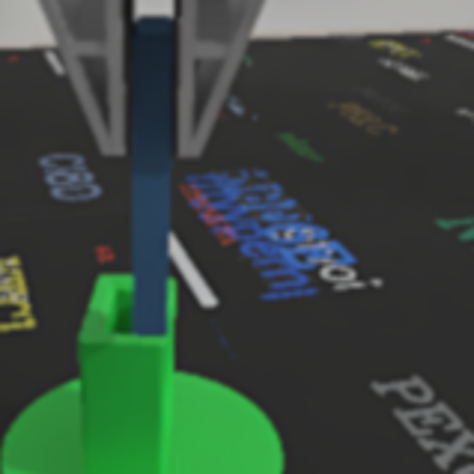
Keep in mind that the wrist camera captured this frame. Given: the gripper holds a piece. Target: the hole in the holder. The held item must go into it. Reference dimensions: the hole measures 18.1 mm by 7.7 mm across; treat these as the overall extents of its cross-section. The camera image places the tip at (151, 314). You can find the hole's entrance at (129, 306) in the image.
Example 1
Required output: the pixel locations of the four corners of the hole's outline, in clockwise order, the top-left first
(115, 283), (154, 285), (145, 332), (102, 329)

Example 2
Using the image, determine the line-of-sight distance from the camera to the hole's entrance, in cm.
16.3 cm

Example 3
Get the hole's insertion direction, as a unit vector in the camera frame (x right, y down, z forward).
[-0.02, 0.90, 0.43]

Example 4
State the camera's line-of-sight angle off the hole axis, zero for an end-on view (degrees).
61

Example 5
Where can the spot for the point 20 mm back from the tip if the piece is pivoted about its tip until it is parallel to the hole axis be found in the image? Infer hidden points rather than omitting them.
(152, 205)

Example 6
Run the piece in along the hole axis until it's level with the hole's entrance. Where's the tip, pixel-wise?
(151, 346)

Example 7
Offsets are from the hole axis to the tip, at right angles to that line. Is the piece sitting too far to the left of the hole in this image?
No

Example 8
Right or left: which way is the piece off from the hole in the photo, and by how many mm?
Right, 4.0 mm

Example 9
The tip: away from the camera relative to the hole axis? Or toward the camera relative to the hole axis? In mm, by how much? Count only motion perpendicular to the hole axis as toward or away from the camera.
14.5 mm toward

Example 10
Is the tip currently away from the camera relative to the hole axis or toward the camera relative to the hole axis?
toward

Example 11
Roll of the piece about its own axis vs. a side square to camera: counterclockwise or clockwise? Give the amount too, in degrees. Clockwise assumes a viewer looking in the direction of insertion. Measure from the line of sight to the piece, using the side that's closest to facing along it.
1° clockwise

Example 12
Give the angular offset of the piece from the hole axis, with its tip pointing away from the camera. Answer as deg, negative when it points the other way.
0
